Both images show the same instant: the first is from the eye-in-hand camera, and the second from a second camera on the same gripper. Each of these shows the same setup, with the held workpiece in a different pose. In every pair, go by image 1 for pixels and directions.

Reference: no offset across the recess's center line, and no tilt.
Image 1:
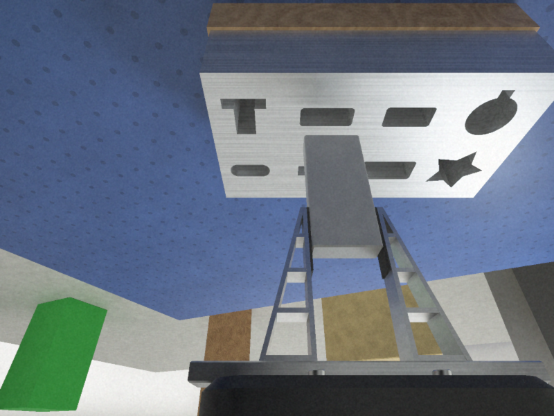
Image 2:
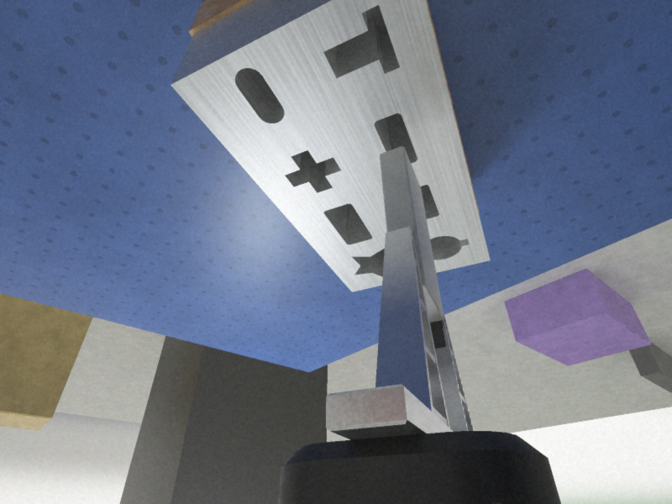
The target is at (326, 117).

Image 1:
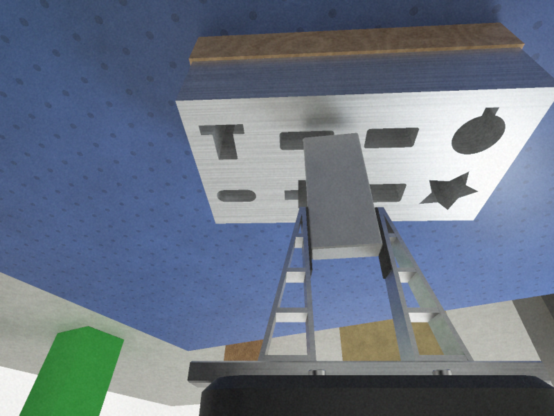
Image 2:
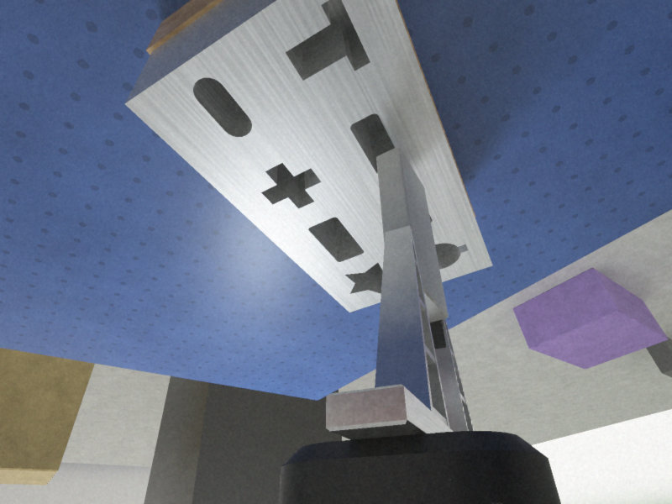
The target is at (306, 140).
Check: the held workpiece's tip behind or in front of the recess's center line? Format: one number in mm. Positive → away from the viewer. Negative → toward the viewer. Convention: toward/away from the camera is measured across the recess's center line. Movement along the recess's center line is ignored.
-3.4

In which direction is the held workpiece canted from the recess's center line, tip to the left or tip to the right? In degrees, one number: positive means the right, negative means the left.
-1
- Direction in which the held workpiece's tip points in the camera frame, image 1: [0.00, -0.81, 0.58]

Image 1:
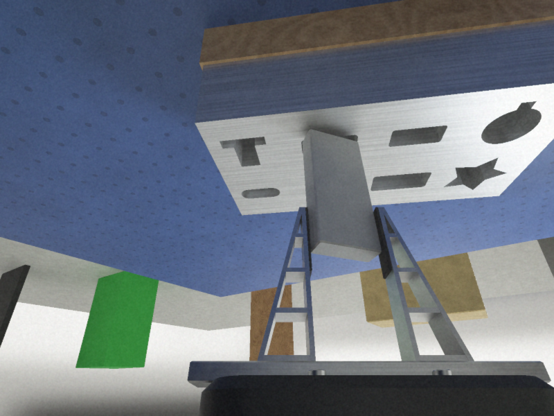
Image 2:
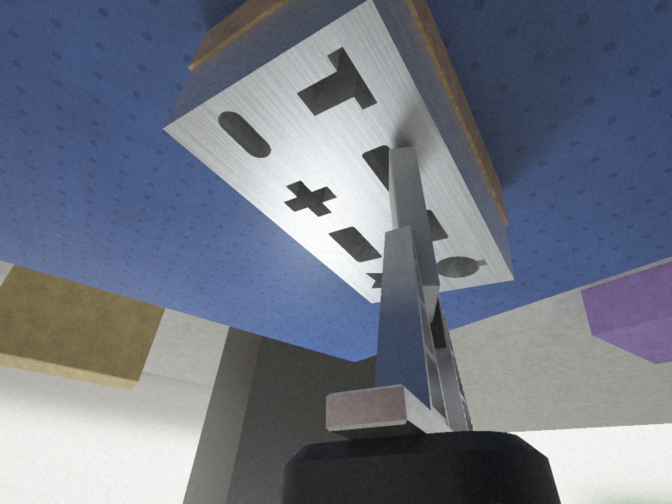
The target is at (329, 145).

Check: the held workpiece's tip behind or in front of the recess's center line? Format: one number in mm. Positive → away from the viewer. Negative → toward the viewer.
-5.8

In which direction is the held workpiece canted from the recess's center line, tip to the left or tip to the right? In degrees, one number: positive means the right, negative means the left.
-1
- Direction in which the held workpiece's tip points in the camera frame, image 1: [0.00, -0.81, 0.58]

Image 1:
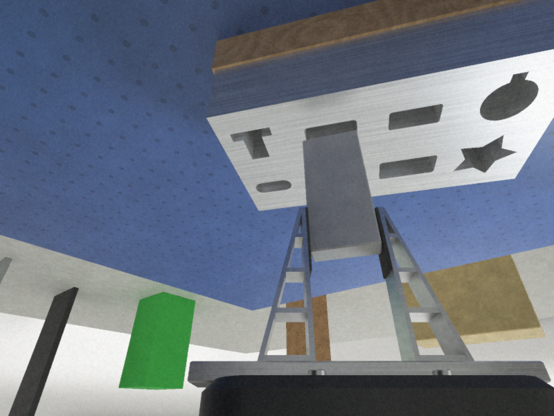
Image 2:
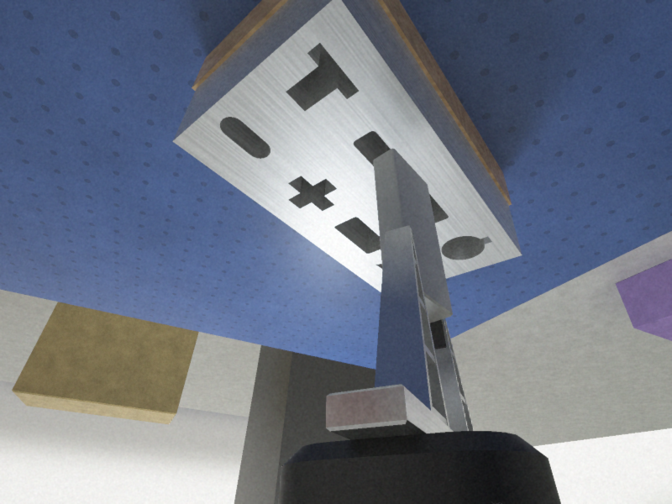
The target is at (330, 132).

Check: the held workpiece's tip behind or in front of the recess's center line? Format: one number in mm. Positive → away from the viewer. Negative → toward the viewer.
-10.7

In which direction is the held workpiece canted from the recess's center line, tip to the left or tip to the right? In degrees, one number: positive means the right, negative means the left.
-1
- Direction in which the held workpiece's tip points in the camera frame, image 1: [0.00, -0.81, 0.58]

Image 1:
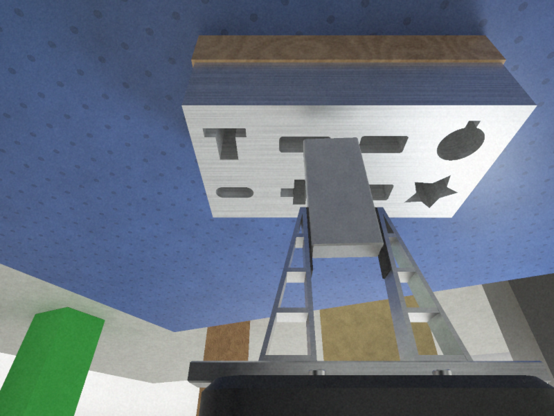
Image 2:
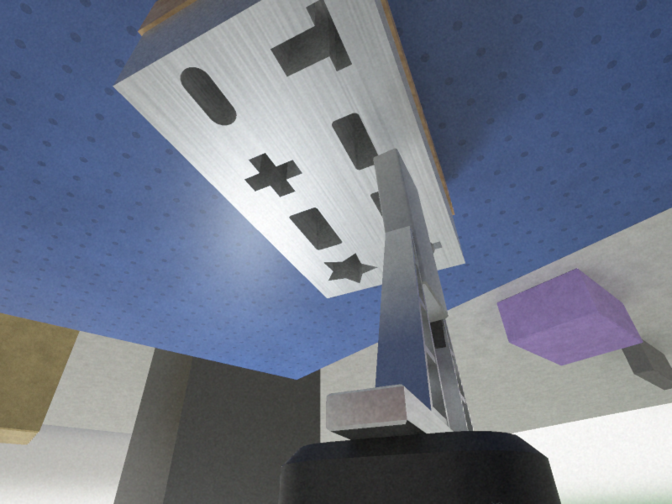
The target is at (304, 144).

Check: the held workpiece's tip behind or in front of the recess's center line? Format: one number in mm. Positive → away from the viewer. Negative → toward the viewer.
-10.3

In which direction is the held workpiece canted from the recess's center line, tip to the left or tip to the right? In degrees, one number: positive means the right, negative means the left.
0
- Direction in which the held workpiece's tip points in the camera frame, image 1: [0.00, -0.78, 0.62]
